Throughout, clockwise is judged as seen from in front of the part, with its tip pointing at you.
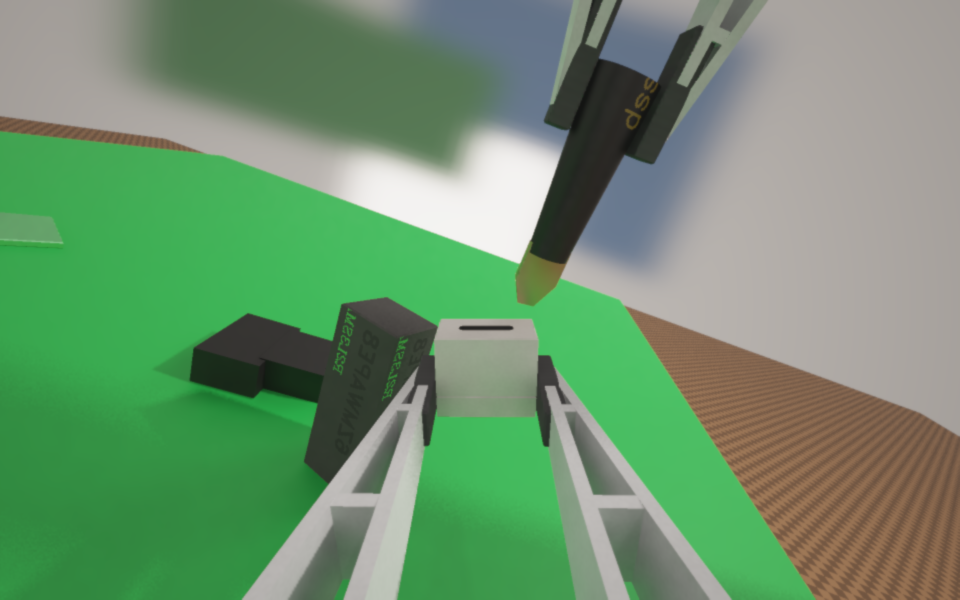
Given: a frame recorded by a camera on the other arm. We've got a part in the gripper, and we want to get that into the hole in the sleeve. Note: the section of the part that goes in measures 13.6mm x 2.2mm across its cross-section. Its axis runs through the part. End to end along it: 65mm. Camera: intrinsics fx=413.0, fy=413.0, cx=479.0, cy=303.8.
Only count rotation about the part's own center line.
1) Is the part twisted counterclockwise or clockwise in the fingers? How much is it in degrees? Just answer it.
14° clockwise
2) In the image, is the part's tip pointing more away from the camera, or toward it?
Away
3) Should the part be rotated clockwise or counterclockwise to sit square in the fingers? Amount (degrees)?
14° counterclockwise
